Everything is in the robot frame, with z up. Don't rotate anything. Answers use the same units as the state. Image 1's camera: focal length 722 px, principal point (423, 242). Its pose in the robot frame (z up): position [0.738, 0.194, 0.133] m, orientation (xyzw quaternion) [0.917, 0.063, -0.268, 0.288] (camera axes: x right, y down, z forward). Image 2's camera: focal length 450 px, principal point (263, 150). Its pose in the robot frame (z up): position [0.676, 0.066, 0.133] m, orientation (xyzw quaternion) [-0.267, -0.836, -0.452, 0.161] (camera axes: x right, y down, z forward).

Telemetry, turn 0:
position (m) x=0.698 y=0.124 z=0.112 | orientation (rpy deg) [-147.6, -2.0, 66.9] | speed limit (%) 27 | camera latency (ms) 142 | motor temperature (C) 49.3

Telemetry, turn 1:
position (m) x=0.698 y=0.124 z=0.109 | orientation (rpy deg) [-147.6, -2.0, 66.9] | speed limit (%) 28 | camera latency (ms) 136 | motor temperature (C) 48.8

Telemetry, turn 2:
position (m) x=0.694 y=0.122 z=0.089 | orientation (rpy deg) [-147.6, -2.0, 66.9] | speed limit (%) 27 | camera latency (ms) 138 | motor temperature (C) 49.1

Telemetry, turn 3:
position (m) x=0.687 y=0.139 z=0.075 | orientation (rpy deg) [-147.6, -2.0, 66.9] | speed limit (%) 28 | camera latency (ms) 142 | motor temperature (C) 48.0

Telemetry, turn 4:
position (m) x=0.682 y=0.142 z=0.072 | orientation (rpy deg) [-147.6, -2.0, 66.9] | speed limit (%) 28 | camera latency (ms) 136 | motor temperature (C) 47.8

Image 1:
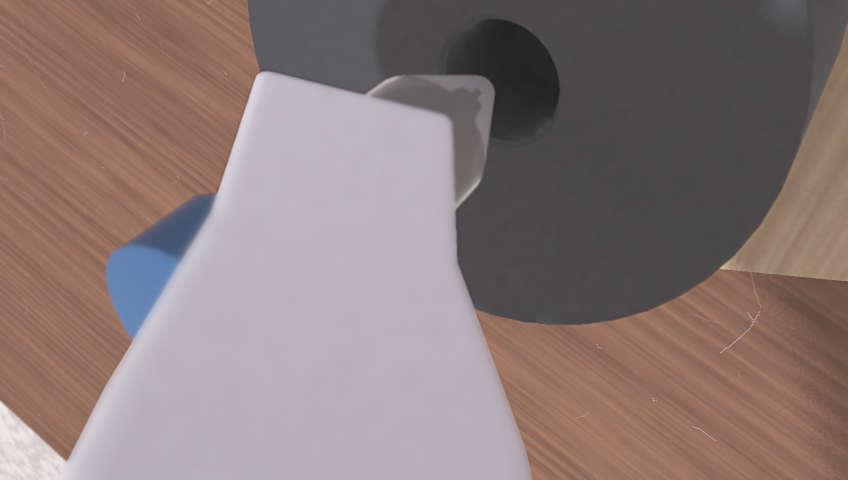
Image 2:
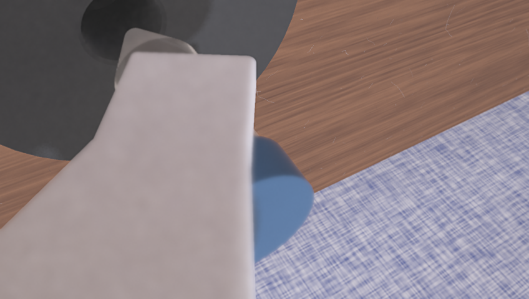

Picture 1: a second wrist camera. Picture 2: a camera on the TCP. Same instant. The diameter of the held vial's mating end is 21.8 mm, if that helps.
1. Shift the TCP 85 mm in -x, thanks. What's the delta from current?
x=-0.085 y=0.000 z=0.000
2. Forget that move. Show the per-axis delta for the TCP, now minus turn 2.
x=-0.012 y=0.020 z=-0.017
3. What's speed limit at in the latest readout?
28%
